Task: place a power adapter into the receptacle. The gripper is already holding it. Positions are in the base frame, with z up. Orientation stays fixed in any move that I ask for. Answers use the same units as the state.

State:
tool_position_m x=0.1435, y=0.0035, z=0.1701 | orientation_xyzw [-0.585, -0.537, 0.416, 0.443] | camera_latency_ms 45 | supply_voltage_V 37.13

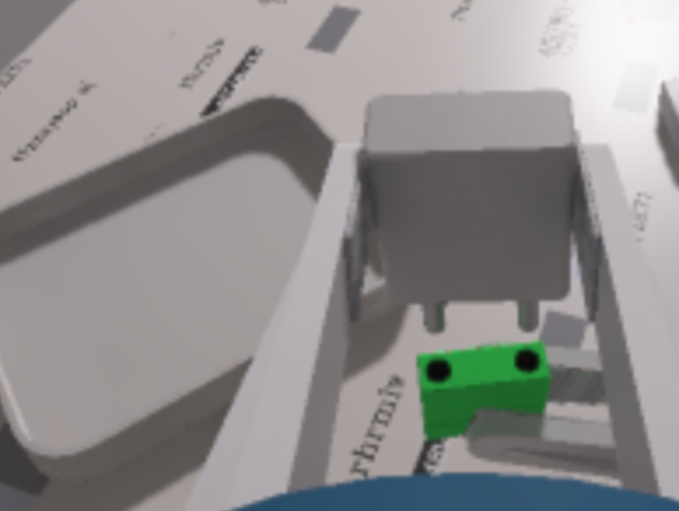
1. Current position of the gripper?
x=0.1435, y=0.0035, z=0.1701
